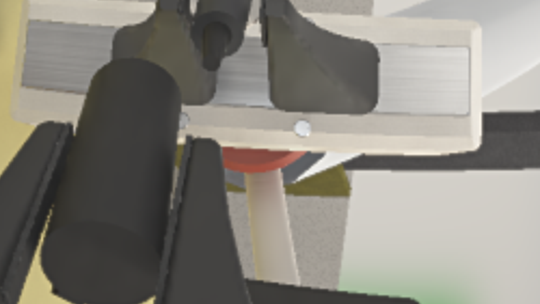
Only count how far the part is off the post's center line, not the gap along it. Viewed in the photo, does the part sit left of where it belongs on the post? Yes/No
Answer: Yes
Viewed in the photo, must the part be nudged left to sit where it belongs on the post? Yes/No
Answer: No
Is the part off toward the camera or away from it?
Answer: away
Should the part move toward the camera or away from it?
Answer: toward
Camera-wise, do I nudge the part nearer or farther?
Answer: nearer
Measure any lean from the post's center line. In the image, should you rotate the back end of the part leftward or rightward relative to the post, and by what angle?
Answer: Leftward, 4.3°
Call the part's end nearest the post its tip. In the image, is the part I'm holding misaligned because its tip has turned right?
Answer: No
